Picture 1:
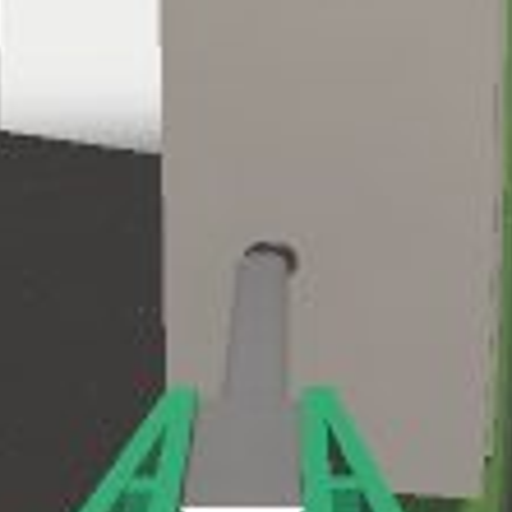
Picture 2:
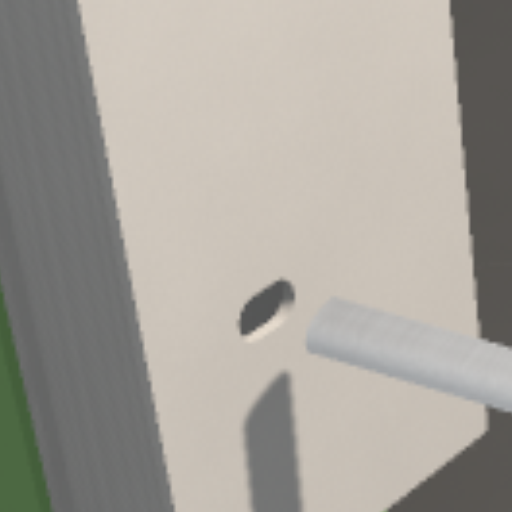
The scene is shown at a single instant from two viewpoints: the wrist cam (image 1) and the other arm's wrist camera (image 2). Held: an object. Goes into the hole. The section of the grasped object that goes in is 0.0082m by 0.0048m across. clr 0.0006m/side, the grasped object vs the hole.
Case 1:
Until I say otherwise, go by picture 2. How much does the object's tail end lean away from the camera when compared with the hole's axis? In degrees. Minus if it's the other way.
15

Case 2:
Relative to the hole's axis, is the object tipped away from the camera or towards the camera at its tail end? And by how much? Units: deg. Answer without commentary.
away, 15°

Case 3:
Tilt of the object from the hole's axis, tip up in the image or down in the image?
down

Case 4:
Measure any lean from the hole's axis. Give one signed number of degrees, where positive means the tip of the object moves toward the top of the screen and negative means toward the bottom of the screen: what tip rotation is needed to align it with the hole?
4
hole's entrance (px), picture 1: (270,260)
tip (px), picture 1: (261,268)
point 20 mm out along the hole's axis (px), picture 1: (236,287)
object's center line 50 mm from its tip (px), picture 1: (253,406)
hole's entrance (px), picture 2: (267,310)
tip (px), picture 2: (321,324)
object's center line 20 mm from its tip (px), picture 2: (482,371)
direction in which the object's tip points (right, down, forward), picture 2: [-0.93, -0.28, 0.25]
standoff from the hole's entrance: 8.0 mm
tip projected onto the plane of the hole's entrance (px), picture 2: (270,305)
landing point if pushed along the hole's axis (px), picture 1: (274,258)
